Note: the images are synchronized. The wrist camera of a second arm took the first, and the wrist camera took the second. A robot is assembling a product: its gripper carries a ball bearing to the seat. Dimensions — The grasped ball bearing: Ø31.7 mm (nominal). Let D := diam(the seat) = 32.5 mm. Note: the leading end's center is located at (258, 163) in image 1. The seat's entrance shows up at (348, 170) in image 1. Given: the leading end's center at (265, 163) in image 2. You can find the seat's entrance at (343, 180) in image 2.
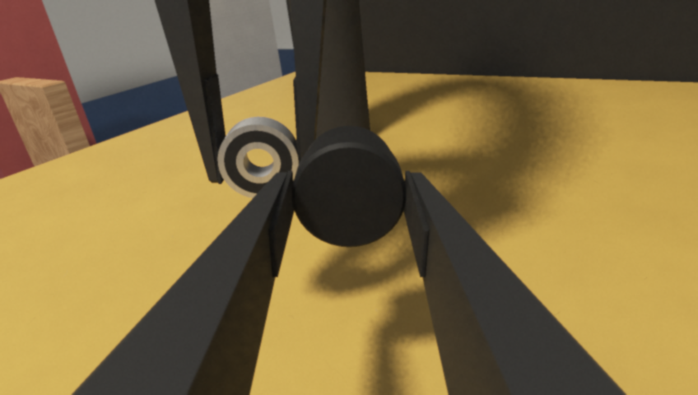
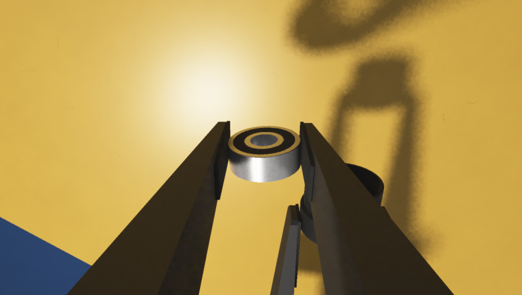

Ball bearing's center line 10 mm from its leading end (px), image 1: (261, 154)
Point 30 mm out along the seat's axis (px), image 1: (348, 146)
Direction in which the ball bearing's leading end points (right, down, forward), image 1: [0.07, 0.43, -0.90]
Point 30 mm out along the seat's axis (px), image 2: (352, 118)
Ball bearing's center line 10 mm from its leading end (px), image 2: (264, 143)
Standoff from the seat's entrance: 8.4 mm
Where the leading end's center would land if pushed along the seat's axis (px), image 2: (265, 179)
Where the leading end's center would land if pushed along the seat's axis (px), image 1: (254, 170)

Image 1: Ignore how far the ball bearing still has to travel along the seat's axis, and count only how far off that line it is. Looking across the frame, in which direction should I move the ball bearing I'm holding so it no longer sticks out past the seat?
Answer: To the right.

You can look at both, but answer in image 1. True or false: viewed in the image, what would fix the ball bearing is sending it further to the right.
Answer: True

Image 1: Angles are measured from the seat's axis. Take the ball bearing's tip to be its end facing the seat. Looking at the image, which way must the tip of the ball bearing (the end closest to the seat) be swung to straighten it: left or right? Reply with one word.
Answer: left

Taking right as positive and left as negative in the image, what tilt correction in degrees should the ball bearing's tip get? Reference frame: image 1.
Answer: -3.9°

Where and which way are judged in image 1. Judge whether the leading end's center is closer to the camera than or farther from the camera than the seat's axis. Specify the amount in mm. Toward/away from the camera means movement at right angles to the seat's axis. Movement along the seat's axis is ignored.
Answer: 10.0 mm farther

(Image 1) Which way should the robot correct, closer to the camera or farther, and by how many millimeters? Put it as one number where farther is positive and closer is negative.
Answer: -10.0 mm
